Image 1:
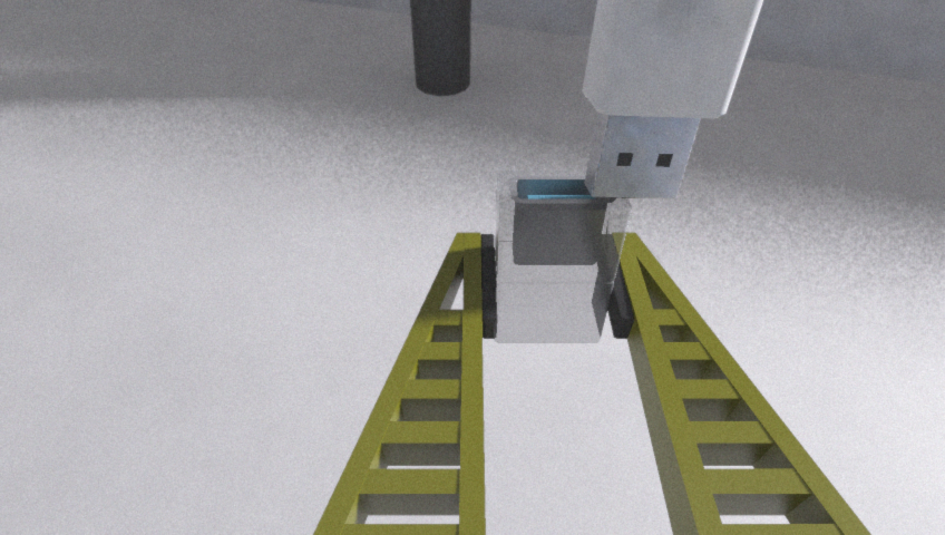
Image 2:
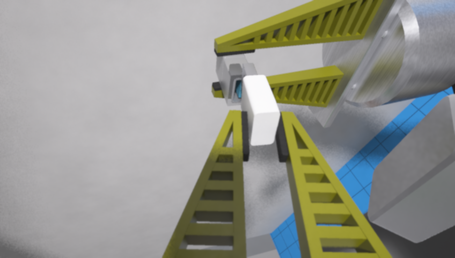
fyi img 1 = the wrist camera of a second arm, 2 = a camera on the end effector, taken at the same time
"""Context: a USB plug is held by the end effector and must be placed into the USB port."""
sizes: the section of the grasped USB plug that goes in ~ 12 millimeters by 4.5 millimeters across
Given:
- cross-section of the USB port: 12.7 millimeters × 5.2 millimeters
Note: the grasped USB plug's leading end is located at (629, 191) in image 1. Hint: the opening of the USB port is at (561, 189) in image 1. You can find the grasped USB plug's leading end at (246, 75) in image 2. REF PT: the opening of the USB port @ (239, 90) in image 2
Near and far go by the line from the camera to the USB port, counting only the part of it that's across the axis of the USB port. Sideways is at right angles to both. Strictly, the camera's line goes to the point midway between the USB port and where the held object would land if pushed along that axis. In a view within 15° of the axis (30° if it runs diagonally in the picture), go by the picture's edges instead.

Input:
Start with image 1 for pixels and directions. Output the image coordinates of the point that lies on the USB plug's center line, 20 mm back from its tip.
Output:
(667, 38)
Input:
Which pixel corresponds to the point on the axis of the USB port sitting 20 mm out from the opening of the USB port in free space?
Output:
(580, 44)
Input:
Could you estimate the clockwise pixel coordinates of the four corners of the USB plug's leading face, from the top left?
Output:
(583, 183), (664, 185), (677, 199), (591, 198)
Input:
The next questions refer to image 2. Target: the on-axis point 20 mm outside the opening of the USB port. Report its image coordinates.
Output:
(252, 122)
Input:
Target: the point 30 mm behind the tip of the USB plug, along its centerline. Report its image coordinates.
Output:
(262, 124)
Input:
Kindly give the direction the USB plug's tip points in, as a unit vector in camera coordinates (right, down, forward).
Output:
[-0.13, -0.72, 0.69]
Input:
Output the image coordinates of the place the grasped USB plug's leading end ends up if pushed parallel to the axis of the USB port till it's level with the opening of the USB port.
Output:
(246, 74)
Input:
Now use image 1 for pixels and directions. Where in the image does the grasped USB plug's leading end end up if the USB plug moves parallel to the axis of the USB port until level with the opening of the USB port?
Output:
(628, 195)
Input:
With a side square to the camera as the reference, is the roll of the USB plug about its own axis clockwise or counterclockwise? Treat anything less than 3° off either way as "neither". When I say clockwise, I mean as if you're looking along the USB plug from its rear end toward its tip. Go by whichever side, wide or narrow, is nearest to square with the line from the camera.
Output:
Counterclockwise
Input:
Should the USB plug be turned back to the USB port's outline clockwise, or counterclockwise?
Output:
clockwise
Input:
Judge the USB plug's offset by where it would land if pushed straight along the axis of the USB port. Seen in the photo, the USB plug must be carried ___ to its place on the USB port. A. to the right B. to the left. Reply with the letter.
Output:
B
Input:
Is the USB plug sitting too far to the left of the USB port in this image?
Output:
No
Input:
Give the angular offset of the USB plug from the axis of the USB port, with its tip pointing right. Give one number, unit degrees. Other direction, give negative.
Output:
-1
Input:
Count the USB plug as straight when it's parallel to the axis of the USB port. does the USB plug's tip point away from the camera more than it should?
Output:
no
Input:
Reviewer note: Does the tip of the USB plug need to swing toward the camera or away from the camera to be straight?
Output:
The tip needs to swing 7° away from the camera.
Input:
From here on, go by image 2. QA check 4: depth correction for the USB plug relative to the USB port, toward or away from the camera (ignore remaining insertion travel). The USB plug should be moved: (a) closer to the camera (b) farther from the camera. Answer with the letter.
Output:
b
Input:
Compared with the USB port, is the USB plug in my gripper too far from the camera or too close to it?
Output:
It's too close to the camera.
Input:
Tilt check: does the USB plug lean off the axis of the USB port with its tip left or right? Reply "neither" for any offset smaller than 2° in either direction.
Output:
Right
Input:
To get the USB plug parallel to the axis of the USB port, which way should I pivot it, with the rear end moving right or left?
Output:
Right
